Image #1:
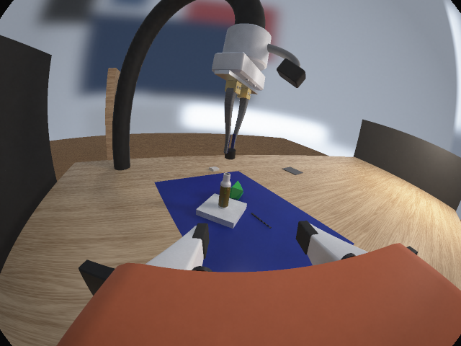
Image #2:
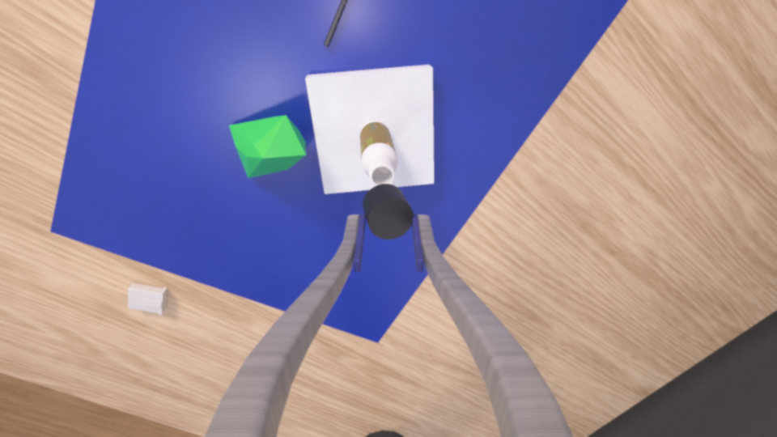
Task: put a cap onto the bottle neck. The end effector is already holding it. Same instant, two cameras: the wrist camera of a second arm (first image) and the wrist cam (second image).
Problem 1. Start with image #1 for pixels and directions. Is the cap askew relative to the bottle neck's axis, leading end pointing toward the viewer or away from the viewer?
Away

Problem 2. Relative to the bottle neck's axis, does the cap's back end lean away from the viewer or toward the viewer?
Toward

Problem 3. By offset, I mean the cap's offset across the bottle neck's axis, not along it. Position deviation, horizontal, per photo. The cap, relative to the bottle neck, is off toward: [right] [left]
Right

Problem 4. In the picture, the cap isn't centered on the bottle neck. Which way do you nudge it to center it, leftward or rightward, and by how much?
Leftward, 1.1 mm

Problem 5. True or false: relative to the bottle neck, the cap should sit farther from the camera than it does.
False

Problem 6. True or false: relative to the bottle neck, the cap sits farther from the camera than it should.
True
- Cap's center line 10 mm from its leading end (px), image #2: (389, 215)
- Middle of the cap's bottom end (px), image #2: (383, 203)
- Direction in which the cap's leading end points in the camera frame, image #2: [-0.21, -0.47, 0.86]
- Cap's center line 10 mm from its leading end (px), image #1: (230, 151)

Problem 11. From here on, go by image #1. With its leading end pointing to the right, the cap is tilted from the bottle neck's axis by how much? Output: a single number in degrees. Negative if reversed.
3
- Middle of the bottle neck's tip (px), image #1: (227, 173)
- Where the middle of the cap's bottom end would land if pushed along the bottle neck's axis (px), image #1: (227, 173)
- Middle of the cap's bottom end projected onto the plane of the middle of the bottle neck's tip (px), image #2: (379, 175)
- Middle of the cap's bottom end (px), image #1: (229, 157)
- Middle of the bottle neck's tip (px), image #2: (382, 176)
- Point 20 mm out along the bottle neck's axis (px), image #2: (385, 195)

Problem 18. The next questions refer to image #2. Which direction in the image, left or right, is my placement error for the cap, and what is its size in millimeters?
Left, 1.2 mm
